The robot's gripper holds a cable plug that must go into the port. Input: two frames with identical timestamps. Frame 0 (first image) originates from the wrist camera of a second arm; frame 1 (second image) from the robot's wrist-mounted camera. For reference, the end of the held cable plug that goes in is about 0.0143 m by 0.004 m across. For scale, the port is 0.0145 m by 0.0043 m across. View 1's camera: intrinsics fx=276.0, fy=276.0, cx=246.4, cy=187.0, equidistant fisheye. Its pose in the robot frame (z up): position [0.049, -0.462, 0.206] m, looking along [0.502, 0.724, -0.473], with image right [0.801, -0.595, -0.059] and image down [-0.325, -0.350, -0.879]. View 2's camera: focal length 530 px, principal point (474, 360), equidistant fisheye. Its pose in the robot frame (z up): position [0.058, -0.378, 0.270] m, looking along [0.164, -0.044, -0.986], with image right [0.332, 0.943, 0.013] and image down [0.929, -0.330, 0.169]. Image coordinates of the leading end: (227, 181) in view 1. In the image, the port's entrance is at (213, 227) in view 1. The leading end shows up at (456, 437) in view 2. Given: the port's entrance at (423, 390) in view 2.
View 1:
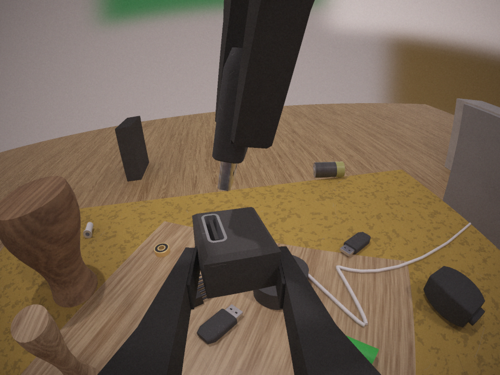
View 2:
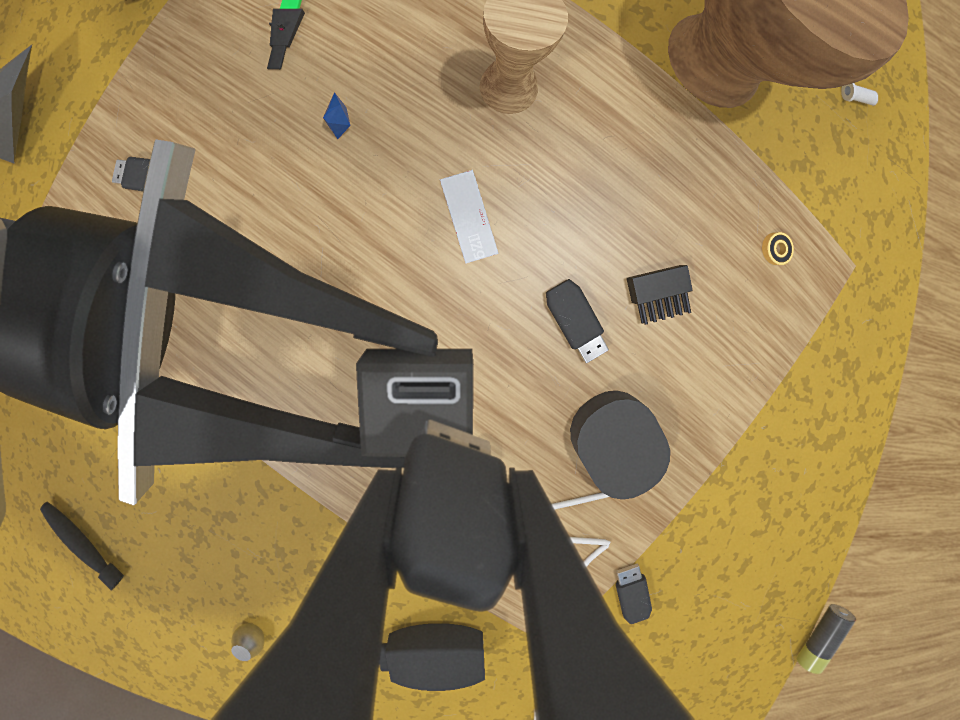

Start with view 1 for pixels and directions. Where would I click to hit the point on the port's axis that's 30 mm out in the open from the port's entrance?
(210, 135)
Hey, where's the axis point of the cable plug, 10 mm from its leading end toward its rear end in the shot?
(230, 153)
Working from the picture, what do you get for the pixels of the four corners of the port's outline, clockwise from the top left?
(203, 216), (215, 214), (225, 239), (211, 241)
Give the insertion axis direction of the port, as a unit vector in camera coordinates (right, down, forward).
[-0.02, 0.90, 0.44]
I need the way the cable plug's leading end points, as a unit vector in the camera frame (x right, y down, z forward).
[-0.15, 0.90, 0.40]
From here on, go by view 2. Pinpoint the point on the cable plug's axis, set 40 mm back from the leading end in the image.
(454, 578)
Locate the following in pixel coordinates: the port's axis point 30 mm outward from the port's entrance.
(412, 445)
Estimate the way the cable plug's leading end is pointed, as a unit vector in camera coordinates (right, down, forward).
[-0.02, -0.38, 0.92]
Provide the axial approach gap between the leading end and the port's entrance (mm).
12.0 mm
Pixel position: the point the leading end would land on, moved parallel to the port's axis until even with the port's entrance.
(456, 416)
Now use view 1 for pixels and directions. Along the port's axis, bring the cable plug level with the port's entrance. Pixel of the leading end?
(227, 213)
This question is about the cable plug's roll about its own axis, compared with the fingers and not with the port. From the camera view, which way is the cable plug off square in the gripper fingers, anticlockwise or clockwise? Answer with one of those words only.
clockwise
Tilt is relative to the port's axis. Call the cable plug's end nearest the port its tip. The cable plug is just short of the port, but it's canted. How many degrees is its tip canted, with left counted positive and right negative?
+7°
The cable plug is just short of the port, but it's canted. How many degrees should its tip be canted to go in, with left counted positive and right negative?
-7°
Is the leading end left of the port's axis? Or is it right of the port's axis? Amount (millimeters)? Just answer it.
Right, 4.8 mm
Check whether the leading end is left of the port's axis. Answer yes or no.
No
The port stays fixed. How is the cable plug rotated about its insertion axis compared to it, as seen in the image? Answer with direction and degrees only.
clockwise 22 degrees
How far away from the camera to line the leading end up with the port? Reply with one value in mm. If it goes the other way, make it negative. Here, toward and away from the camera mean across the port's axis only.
-8.4
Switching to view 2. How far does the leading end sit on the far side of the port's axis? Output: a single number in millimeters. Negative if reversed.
+5.5
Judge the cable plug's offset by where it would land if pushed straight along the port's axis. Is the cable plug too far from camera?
Yes
